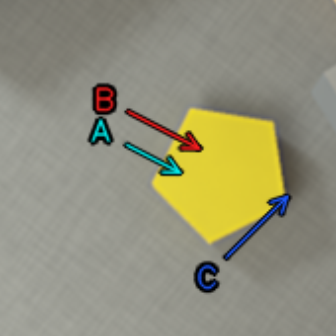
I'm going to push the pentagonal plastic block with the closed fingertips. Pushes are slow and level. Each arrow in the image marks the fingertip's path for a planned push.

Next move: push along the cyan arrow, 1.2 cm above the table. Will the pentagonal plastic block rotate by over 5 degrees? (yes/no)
yes

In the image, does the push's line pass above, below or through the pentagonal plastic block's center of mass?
Below it

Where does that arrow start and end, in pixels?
From [126, 144] to [179, 172]
